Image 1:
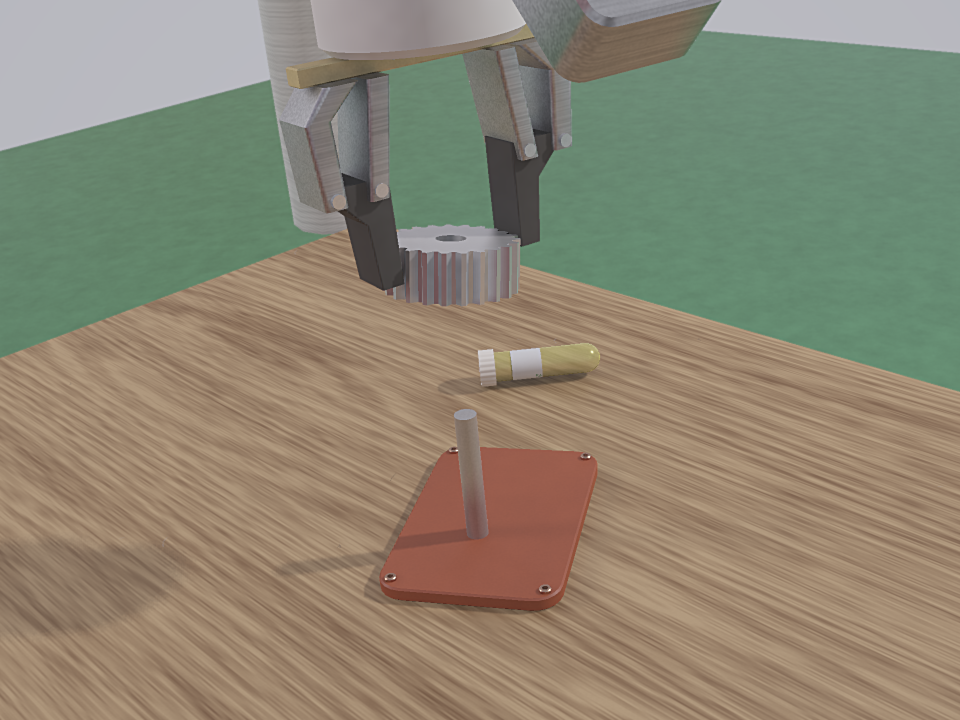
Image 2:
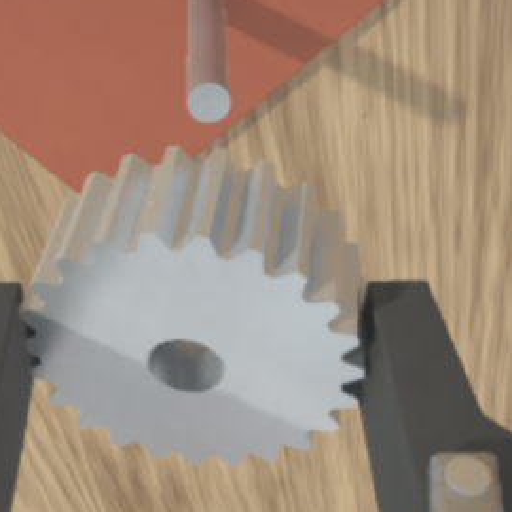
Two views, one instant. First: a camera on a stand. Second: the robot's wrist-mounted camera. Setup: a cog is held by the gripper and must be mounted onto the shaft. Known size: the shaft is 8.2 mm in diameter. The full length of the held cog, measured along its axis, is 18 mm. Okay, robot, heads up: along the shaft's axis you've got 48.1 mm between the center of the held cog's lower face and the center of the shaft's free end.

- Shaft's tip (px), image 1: (465, 414)
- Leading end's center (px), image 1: (451, 288)
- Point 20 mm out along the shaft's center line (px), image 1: (459, 364)
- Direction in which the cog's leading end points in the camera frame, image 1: [0.00, 0.95, 0.31]
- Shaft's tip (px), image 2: (208, 103)
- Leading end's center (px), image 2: (204, 277)
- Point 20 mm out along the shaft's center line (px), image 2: (210, 160)
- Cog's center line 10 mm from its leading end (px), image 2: (194, 326)
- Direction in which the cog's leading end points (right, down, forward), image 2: [0.17, -0.72, 0.67]
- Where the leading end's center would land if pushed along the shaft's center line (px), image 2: (201, 116)
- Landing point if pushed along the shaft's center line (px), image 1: (464, 410)
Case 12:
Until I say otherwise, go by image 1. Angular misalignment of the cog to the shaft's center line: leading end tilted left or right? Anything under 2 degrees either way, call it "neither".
Left
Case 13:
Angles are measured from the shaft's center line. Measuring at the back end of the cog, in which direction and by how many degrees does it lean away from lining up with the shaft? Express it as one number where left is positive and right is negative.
-6°
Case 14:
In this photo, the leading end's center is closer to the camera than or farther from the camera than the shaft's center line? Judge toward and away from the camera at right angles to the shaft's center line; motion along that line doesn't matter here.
Farther
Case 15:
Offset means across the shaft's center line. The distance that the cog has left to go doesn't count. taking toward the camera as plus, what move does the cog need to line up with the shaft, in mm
+3.0 mm
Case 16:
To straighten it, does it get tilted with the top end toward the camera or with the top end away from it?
Top toward
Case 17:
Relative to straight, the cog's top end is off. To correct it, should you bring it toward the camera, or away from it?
toward
